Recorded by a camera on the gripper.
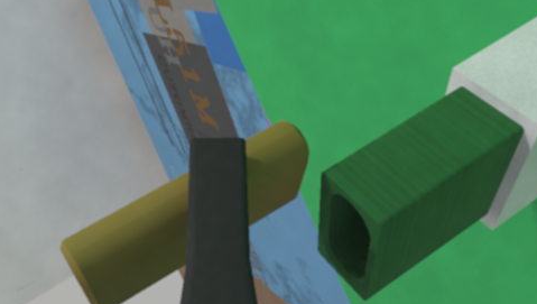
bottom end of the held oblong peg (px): (291, 159)
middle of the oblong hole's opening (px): (344, 240)
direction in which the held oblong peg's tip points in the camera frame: [0.83, -0.47, 0.29]
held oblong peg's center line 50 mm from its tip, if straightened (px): (100, 274)
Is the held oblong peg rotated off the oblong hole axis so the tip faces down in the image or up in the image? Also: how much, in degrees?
down, 1°
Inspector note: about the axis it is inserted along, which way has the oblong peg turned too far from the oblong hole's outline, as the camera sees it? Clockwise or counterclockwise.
clockwise
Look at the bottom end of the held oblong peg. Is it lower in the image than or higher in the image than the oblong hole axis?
higher
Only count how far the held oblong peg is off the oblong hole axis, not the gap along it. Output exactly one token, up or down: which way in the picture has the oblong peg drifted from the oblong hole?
up
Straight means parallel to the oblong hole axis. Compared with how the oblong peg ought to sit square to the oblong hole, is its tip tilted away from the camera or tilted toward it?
Away from the camera
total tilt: 2°
